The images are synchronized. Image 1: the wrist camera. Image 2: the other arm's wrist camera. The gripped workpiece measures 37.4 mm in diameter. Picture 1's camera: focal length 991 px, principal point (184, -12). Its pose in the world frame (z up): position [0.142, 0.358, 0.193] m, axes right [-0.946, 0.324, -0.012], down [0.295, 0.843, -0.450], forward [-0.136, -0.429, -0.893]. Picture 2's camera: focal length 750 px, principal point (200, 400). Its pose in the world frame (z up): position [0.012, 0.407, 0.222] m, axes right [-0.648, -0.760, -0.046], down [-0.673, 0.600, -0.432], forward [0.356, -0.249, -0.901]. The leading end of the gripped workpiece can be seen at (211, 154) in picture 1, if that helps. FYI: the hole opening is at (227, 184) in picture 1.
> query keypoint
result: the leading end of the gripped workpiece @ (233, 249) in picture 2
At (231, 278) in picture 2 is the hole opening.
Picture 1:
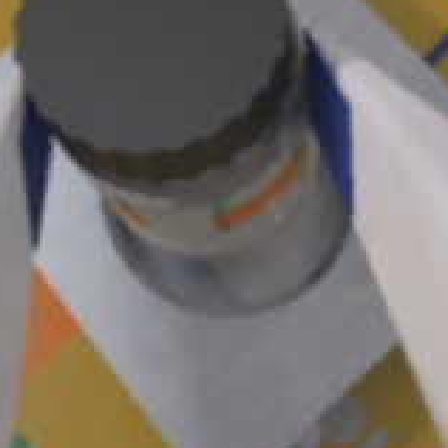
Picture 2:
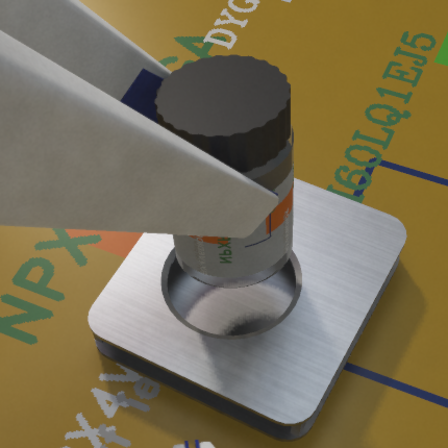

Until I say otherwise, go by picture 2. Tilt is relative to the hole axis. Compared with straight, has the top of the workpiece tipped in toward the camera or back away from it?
It has tipped 9 degrees back away from the camera.
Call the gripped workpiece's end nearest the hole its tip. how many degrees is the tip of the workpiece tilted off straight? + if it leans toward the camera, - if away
+9°
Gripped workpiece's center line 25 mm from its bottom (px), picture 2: (229, 187)
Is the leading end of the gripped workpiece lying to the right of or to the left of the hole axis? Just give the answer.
Right
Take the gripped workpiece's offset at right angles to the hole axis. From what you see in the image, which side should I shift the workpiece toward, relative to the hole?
The left
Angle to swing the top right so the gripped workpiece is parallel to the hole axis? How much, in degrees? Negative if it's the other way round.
3
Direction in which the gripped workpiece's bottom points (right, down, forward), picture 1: [0.17, 0.45, 0.87]
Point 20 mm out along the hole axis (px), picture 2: (230, 240)
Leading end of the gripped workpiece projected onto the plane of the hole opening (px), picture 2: (234, 269)
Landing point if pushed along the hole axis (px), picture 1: (210, 172)
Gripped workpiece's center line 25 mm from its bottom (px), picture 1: (187, 104)
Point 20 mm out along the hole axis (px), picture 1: (230, 151)
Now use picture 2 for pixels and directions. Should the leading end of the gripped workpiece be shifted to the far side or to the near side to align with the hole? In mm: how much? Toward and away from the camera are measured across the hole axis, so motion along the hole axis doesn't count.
3.7 mm to the near side
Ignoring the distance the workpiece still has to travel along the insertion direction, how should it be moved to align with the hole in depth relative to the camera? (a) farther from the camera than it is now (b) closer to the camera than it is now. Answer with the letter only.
b
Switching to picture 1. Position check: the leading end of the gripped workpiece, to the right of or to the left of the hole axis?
Left
